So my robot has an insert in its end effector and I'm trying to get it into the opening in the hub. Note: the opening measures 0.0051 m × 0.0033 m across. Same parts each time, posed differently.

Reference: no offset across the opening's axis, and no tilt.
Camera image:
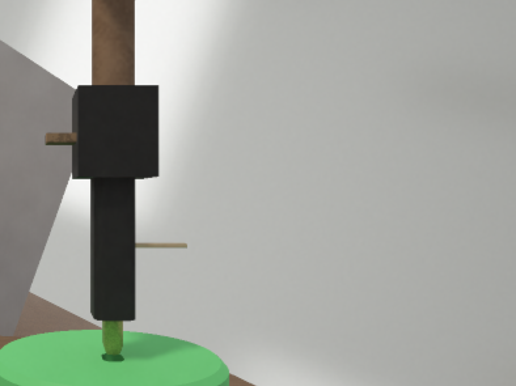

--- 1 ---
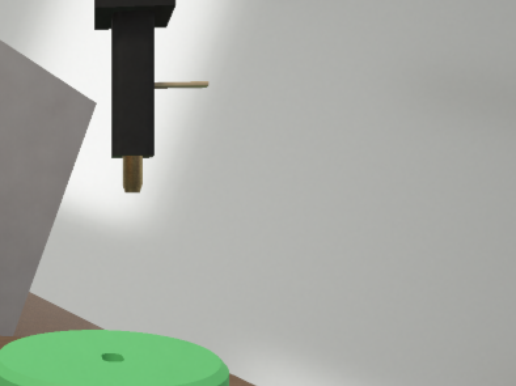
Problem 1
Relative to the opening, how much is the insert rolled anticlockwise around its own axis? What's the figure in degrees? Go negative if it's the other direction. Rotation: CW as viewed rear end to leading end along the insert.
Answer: -6.3
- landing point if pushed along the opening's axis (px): [132, 358]

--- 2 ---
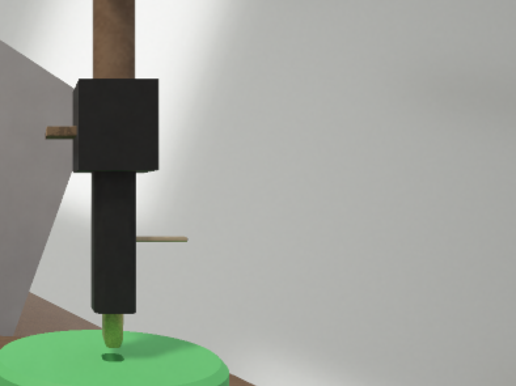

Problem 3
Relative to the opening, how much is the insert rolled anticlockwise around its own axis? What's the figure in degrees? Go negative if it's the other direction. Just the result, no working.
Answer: 0.0
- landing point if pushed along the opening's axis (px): [112, 357]

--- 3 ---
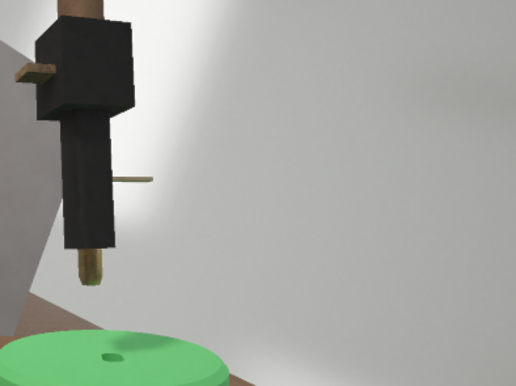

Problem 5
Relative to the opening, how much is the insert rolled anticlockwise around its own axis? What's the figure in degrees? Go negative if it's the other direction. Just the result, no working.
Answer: 18.8
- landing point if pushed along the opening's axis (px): [90, 357]
